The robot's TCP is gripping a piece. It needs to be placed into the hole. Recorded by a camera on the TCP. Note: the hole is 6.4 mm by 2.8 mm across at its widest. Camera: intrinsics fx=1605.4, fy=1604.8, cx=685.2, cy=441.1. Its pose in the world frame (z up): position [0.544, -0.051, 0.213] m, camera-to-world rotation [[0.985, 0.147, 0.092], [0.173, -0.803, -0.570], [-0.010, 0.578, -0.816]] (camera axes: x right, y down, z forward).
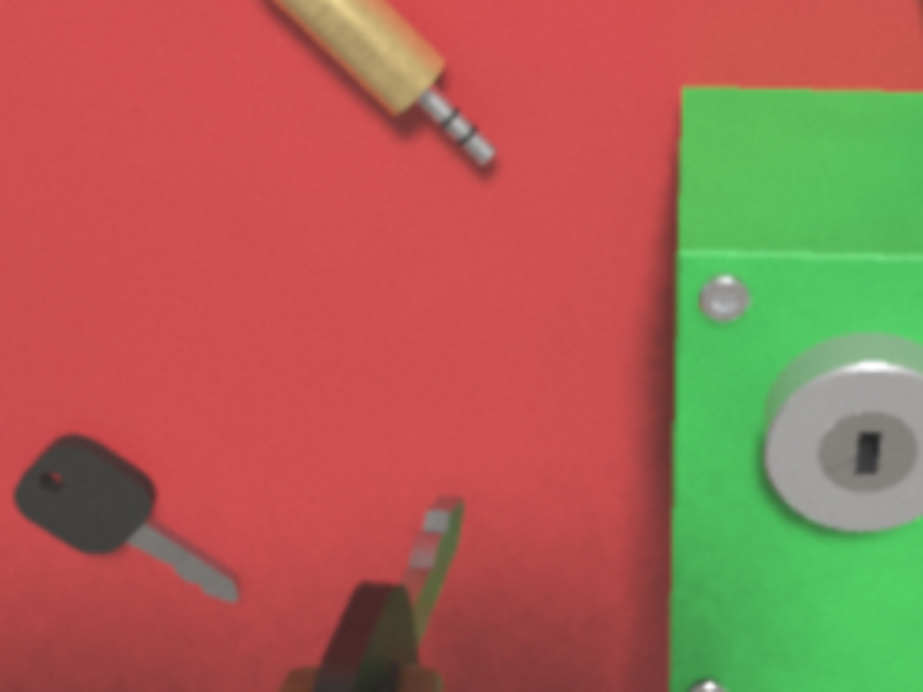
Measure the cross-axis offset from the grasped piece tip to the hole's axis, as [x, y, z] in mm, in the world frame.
[47.4, -0.4, 0.0]
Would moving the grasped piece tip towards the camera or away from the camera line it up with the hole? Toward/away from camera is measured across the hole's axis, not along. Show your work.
Tip at (452, 502), hole at (868, 452)
Gap along the axis ≈ 21.6 mm
Pushed straight in, it lands at (476, 390)
Its miss has a component of 50.9 px towards the camera
Scale that way ≈ 6.91 px/mm
Offset = 50.9 / 6.91 = 7.4 mm
Answer: away
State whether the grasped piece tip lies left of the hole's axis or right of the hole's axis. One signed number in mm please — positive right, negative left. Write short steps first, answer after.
Tip at (452, 502), hole at (868, 452)
Gap along the axis ≈ 21.6 mm
Pushed straight in, it lands at (476, 390)
Its miss has a component of 393.5 px left
Scale that way ≈ 8.4 px/mm
Offset = 393.5 / 8.4 = 46.8 mm
Answer: -46.8
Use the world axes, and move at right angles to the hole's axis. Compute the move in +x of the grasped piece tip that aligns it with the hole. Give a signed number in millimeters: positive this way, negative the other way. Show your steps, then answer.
Move right ≈ 46.9 mm, along [0.99, 0.15, 0.00]
Move away from the camera ≈ 7.4 mm, along [0.15, -0.99, 0.00]
x: 46.9 × 0.99 + 7.4 × 0.15 = 47.5 mm
Answer: 47.5
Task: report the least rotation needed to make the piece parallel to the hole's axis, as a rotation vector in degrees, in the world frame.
[-1, 7, 0]
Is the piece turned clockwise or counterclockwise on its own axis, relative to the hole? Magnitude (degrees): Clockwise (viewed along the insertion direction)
1 degree counterclockwise
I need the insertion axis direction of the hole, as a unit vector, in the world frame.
[0.00, 0.00, -1.00]
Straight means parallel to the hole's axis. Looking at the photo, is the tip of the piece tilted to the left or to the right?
To the right.
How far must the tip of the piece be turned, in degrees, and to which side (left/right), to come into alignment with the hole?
7 degrees, left
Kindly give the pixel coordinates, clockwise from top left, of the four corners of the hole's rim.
(858, 430), (881, 431), (877, 474), (854, 473)
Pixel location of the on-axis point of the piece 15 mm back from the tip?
(414, 594)
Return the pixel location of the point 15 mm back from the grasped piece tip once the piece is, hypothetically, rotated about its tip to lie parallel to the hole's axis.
(432, 594)
